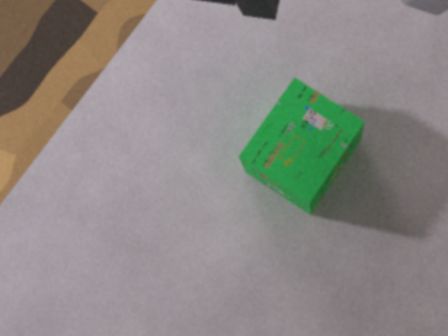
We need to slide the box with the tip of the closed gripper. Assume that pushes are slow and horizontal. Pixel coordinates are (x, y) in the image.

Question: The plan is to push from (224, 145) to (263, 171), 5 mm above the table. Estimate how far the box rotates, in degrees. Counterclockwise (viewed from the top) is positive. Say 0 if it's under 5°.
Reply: 22
